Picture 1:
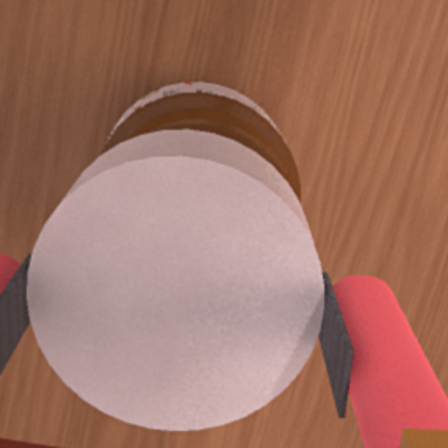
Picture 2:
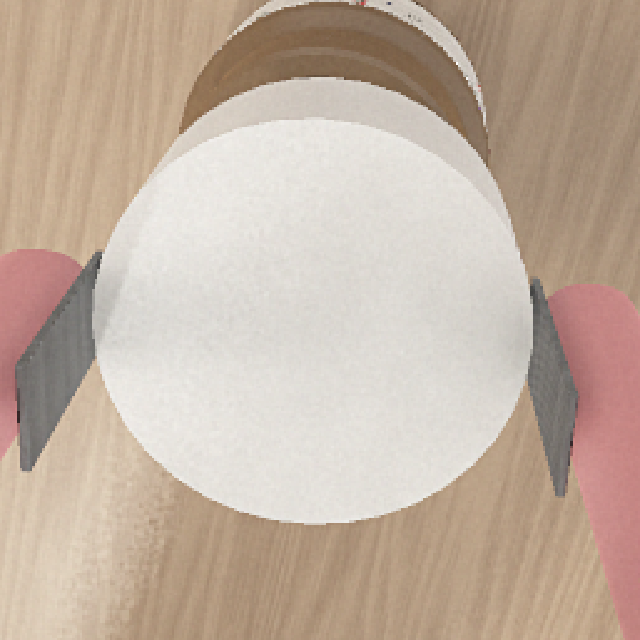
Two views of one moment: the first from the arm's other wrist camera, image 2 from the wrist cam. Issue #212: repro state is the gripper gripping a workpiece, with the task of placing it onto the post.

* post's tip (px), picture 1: [199, 220]
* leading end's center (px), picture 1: [184, 257]
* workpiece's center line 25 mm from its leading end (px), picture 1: [178, 299]
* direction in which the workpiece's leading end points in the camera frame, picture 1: [-0.07, -0.37, 0.93]
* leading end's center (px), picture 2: [326, 265]
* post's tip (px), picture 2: [323, 197]
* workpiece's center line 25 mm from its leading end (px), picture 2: [316, 330]
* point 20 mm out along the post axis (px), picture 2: [311, 235]
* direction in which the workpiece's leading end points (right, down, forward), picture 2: [-0.07, -0.37, 0.93]
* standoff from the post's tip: 32.4 mm
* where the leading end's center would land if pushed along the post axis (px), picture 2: [343, 200]
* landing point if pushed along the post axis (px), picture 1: [185, 218]
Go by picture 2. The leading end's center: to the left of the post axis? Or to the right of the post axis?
right
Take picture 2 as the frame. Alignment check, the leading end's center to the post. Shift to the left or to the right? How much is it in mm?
left, 3.5 mm
